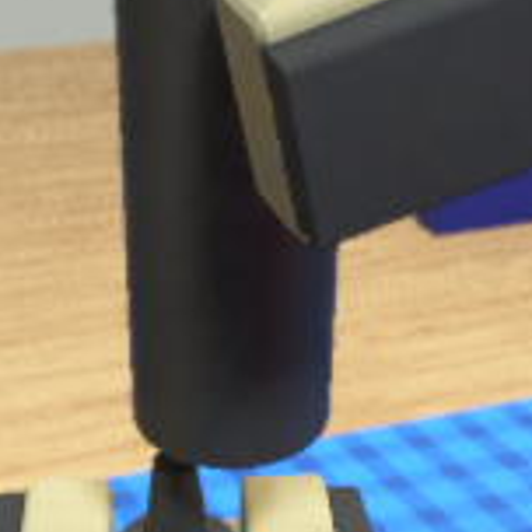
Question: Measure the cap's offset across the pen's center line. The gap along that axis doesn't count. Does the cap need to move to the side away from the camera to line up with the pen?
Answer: No
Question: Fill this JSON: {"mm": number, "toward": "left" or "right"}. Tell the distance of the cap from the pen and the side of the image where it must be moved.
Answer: {"mm": 4.5, "toward": "left"}
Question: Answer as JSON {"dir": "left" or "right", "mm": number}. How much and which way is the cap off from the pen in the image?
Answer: {"dir": "right", "mm": 4.5}
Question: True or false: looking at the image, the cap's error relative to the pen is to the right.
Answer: True
